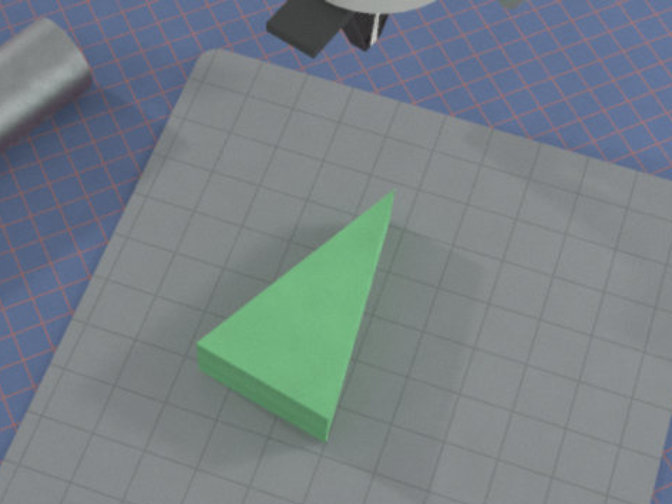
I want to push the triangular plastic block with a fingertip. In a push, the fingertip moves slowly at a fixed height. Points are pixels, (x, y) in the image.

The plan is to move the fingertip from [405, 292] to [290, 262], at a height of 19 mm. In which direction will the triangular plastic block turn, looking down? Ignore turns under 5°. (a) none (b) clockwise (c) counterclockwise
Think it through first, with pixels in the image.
In the image, it goes mostly left.
The center of mass is at [307, 327]. Projected to the push's height, it's at [307, 320].
The push's line passes above the center of mass.
Pushing left, above the center of mass, turns it counterclockwise.
Answer: c
